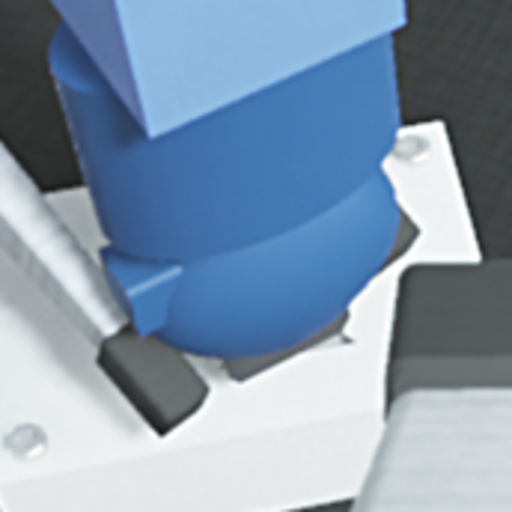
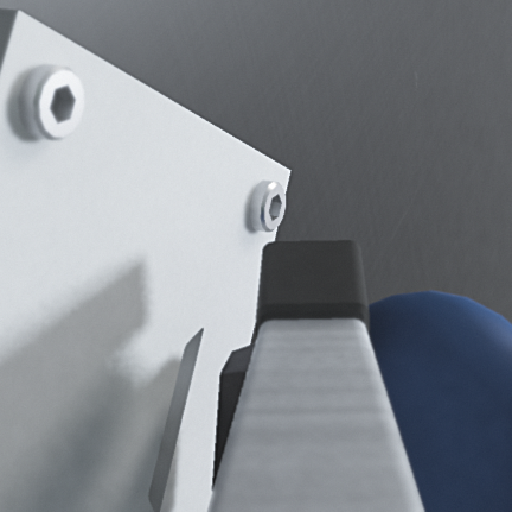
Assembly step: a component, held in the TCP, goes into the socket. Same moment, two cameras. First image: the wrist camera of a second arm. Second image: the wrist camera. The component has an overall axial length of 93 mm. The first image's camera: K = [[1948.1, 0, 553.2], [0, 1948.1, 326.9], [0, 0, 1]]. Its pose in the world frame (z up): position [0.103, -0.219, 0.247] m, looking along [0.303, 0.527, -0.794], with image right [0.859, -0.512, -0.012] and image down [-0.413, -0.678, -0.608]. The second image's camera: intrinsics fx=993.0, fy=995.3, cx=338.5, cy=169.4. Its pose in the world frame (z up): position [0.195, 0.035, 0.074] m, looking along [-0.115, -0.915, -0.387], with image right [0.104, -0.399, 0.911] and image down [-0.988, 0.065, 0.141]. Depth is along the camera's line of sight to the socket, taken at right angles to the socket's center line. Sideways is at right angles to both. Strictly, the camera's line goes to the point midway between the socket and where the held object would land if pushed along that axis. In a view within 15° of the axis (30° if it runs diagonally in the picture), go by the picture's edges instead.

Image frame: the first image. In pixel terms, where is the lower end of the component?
(288, 352)
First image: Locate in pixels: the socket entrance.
(287, 348)
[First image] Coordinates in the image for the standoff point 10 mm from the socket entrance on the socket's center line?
(278, 305)
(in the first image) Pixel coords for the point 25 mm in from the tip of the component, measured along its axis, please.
(265, 239)
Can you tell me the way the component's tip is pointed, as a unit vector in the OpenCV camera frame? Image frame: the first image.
[0.01, 0.61, 0.79]
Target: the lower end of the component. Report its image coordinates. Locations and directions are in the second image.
(221, 428)
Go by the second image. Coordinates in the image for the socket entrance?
(174, 420)
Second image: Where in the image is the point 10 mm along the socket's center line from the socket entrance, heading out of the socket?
(257, 443)
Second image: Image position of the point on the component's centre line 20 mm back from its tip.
(395, 476)
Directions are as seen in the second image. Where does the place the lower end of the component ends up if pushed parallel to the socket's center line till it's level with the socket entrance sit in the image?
(191, 420)
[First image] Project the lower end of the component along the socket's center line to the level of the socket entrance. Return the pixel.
(291, 368)
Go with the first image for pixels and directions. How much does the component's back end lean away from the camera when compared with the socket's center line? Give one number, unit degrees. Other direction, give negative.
0
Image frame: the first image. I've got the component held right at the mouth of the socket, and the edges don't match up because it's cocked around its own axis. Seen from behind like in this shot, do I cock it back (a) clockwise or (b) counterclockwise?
a
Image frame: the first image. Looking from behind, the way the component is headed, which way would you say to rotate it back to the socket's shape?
Clockwise.
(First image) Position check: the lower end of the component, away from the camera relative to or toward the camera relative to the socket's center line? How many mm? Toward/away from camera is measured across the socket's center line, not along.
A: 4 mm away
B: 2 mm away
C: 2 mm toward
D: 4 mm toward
D
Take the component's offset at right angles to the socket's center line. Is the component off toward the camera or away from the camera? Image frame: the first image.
toward the camera
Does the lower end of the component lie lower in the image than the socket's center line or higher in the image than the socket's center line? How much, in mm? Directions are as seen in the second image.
0 mm
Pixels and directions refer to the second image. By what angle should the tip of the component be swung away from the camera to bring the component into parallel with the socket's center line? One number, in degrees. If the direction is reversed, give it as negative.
0
